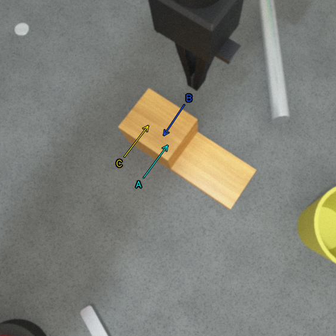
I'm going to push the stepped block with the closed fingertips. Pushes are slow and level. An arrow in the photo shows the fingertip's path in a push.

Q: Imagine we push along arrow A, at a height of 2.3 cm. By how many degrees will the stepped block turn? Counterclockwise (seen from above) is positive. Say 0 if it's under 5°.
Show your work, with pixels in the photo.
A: The push goes from (143, 177) to (167, 145).
In the photo, it goes mostly up.
The center of mass is at (172, 140).
The push's line passes through the center of mass.
Pushing up, through the center of mass, slides it with almost no turn.
Answer: 0
